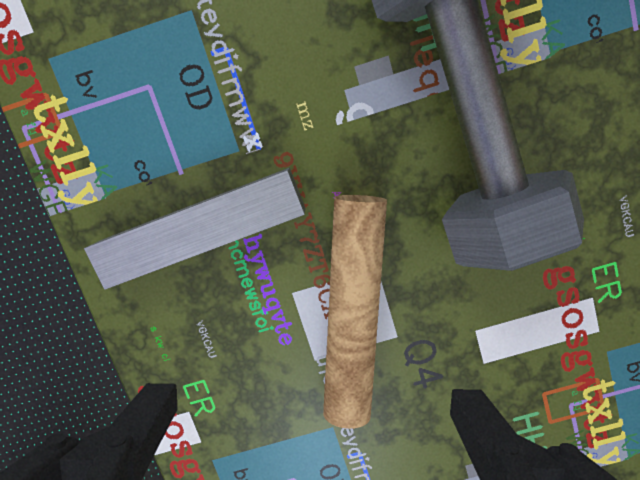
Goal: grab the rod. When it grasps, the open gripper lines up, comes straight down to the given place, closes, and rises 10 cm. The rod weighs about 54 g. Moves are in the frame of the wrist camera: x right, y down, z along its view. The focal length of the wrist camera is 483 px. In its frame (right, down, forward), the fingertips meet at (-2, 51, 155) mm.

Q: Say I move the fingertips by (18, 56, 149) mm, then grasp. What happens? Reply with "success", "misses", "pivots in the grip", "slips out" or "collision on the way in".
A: success
